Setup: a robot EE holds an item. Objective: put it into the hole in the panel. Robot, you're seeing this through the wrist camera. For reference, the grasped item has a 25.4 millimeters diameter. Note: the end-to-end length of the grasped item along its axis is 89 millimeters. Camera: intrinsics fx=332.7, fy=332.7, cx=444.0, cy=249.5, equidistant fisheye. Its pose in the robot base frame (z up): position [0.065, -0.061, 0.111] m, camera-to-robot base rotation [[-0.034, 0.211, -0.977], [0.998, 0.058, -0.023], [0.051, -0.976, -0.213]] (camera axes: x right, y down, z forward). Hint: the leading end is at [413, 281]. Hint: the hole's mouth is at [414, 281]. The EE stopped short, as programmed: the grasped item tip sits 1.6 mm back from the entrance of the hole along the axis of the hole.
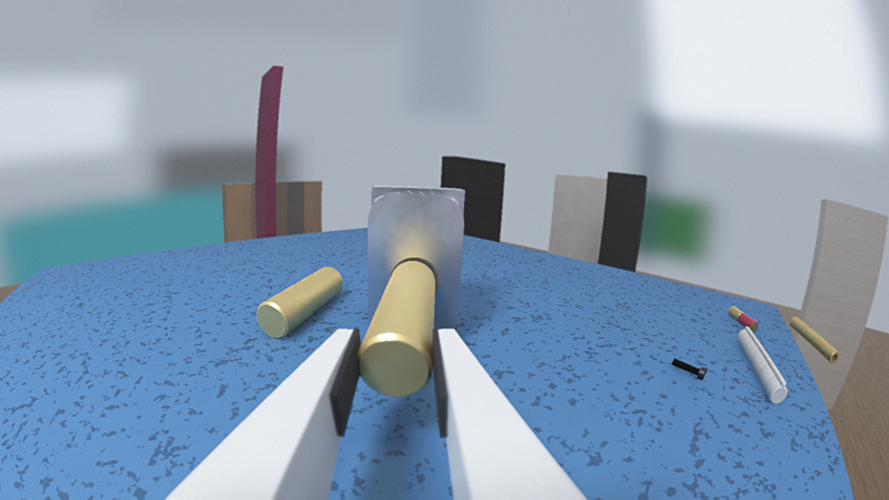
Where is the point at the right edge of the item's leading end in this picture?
[432, 284]
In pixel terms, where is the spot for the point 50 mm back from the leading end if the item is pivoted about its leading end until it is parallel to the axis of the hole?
[409, 317]
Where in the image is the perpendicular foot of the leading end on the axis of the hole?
[414, 282]
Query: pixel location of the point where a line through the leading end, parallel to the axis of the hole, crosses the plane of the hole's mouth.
[413, 280]
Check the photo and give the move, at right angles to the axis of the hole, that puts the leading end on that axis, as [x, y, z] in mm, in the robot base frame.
[-0.1, 0.9, -0.2]
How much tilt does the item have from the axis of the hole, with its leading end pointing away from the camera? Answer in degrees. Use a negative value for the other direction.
-1
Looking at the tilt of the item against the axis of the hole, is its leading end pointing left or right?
Right
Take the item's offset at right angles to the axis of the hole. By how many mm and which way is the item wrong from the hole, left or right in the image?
1 mm left
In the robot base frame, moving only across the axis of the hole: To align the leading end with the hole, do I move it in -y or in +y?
+y
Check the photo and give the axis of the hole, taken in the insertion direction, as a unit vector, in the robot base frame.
[-1.00, -0.09, 0.00]
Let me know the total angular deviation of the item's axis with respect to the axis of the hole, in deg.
2°
